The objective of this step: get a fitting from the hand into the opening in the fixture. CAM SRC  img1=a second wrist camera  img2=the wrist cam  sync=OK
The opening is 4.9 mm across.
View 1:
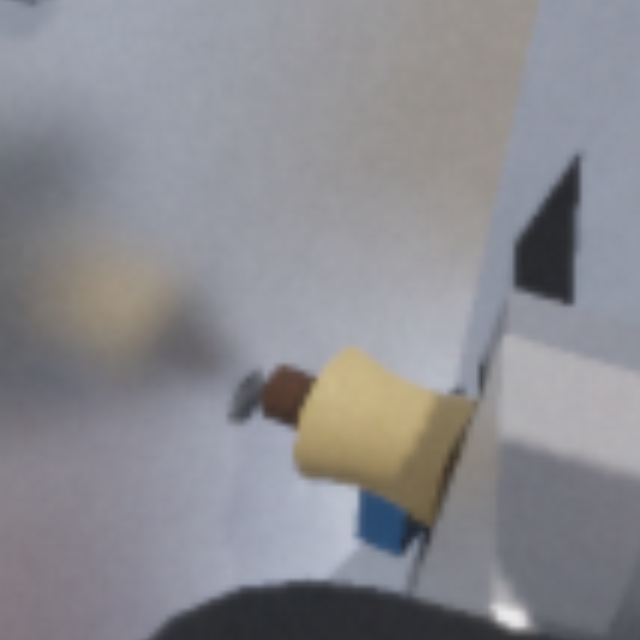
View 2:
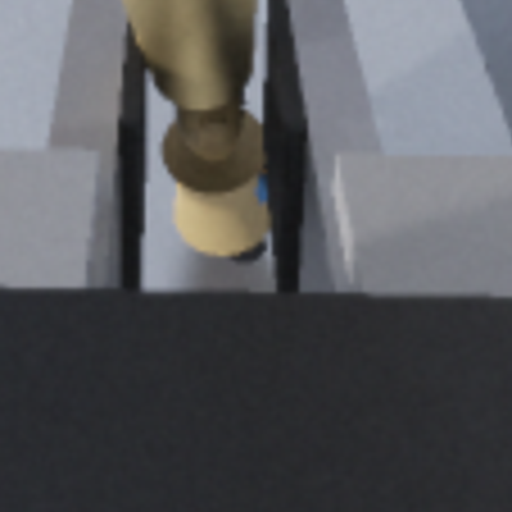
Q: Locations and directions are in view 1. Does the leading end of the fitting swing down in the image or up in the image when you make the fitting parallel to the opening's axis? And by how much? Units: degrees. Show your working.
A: Leading end at (273, 390)
10 mm back along its center line: (387, 435)
If it were straight, that would be at (386, 442)
The difference has a component of 6.5 px up in the image
At about 13.49 px/mm, that's 6.5 / 13.49 = 0.5 mm
Its rear end leans asin(0.5 / 10) = 3° that way, so its leading end points down in the image
=> Up, 3°
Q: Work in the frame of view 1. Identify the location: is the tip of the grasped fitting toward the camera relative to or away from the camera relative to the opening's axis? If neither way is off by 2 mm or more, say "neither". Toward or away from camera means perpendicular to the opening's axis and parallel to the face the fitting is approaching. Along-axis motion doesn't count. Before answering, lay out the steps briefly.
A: View 1: leading end at (273, 390), opening at (247, 398)
View 2: leading end at (227, 234), opening at (245, 242)
Let g be the gap along the axis, d the offset away from view 1's camera, and s the offset downward in view 1
s ≈ -1.5 mm
In view 1 it looks 1.6 mm out along the axis: 0.92 g + 0.39 d = 1.6
In view 2 it looks 0.8 mm out along the axis: 0.51 g + 0.76 d - 0.41 s = 0.8
Solving: g = 2.3 mm, d = -1.3 mm
=> neither
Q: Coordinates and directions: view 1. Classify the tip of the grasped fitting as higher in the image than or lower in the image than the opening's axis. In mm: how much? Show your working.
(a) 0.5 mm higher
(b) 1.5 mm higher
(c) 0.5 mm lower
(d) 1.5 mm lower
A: Leading end at (273, 390), opening at (247, 398)
Gap along the axis ≈ 2.2 mm
Pushed straight in, it lands at (249, 379)
Its miss has a component of 19.0 px up in the image
Scale that way ≈ 13.06 px/mm
Offset = 19.0 / 13.06 = 1.5 mm
=> b
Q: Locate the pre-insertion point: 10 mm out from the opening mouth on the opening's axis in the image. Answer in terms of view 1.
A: (357, 450)
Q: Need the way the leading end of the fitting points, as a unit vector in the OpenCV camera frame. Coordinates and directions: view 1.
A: [-0.88, -0.32, 0.34]
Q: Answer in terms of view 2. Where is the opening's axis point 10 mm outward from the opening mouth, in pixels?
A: (244, 191)
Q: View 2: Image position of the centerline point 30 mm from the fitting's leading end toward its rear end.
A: (202, 65)
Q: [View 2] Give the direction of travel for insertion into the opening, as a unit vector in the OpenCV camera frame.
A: [0.07, 0.69, 0.72]
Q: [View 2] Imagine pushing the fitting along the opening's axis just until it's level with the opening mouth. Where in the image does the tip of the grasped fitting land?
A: (228, 245)
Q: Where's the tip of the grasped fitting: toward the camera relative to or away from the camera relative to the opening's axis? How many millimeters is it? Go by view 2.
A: Toward, 0.3 mm
